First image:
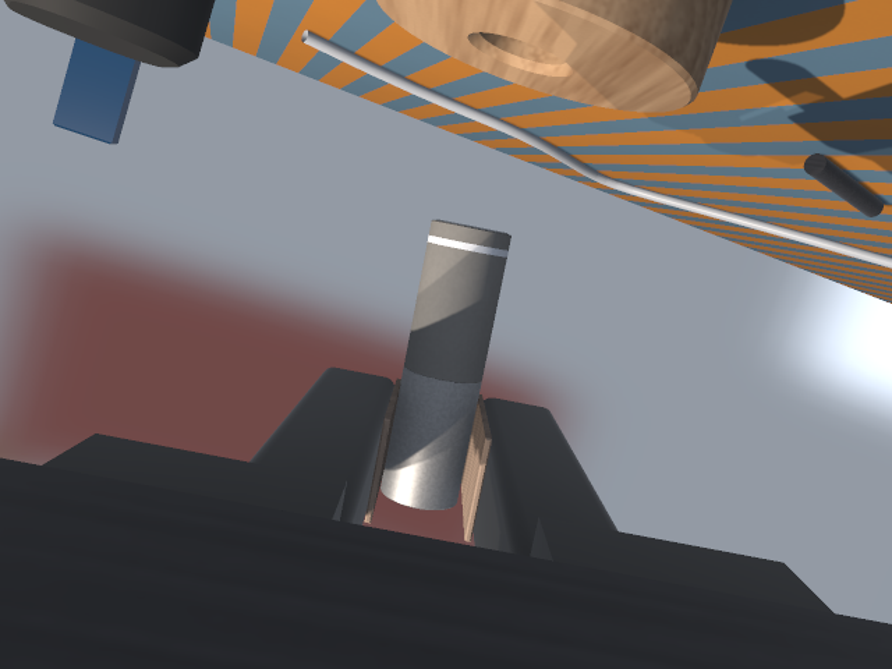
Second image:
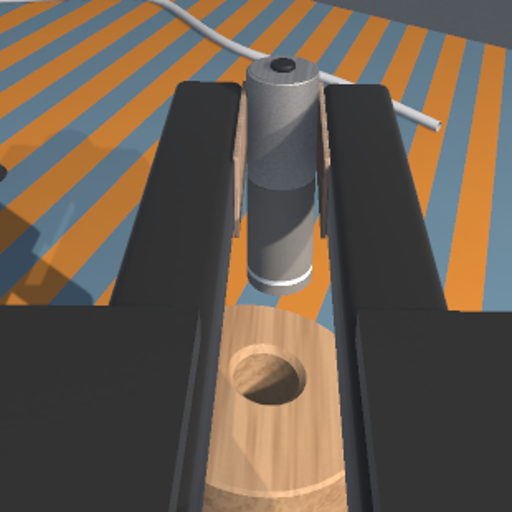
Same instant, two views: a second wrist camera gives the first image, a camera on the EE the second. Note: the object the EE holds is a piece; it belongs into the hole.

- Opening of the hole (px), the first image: x=520, y=55
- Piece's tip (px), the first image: x=471, y=226
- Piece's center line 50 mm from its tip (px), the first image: x=418, y=496
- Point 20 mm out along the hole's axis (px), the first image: x=481, y=167
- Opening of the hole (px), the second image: x=267, y=373
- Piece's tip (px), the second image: x=279, y=275
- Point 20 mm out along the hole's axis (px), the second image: x=279, y=308
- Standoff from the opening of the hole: 30 mm
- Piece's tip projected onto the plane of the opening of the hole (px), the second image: x=260, y=376
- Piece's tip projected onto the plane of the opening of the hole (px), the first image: x=529, y=57

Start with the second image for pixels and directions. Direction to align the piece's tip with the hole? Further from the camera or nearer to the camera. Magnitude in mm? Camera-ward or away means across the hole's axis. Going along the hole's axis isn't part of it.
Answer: Further, 1 mm

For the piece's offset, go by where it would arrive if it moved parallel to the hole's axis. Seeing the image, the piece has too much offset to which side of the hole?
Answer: The left

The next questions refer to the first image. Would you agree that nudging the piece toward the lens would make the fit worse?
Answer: Yes

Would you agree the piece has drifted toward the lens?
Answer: Yes
